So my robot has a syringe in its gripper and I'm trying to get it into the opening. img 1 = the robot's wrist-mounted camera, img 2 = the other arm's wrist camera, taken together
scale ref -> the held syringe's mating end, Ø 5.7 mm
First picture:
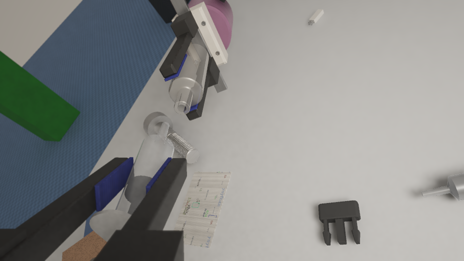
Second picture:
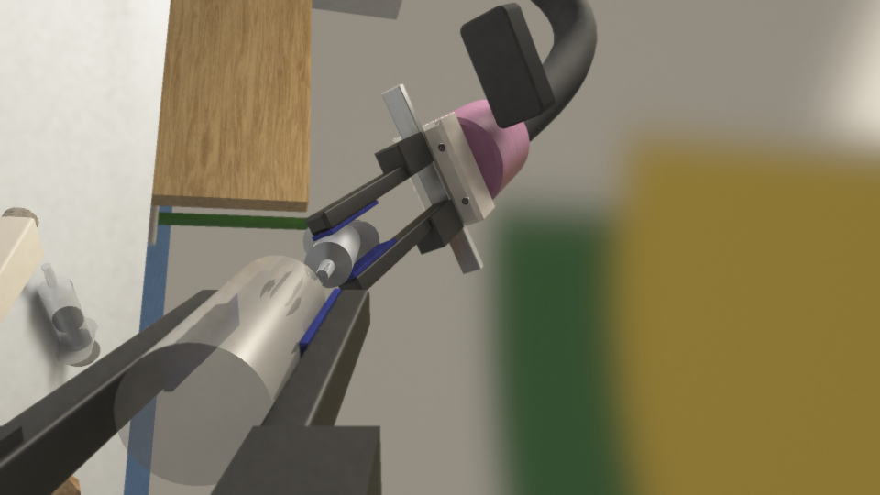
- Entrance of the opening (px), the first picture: [181, 108]
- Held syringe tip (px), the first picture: [165, 124]
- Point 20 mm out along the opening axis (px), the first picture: [177, 125]
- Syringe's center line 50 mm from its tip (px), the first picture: [145, 186]
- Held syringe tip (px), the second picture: [321, 276]
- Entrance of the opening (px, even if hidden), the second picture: [293, 280]
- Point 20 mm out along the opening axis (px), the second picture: [304, 265]
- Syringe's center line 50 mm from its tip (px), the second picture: [335, 251]
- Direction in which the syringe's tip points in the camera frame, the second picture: [0.08, 0.16, -0.98]
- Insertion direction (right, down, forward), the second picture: [0.06, 0.20, -0.98]
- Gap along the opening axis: 23.6 mm
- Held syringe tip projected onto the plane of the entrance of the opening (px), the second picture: [311, 295]
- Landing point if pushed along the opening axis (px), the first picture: [171, 104]
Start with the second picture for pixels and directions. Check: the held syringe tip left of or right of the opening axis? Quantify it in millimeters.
Right, 5.3 mm
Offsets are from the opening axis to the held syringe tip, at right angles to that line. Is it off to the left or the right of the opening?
right
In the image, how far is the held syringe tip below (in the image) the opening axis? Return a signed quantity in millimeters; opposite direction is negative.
4.9
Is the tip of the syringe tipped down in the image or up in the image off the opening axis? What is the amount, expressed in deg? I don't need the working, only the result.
Up, 2.1°
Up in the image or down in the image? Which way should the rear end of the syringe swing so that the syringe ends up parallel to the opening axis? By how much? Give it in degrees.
Up, 2.1°
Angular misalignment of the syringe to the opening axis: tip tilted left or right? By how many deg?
Right, 0.9°
